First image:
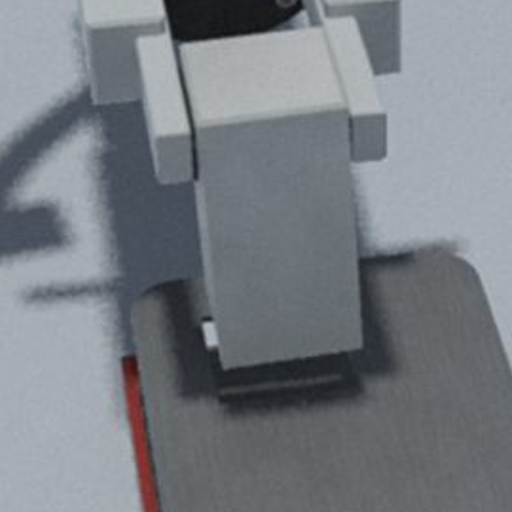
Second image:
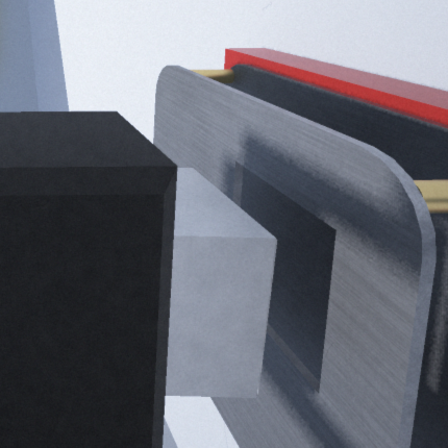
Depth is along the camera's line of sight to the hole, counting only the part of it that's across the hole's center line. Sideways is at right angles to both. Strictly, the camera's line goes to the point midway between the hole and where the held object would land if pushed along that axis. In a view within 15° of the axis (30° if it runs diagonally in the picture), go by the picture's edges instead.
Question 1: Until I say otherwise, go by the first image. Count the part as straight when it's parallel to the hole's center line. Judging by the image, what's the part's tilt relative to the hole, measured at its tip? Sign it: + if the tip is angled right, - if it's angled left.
1.9°
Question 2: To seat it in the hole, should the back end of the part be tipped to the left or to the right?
right
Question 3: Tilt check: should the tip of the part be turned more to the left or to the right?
left
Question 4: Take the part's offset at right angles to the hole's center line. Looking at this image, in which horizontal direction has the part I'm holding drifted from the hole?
To the right.
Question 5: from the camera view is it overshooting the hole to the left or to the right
to the right
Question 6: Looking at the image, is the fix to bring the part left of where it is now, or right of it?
The fix is to bring it left.
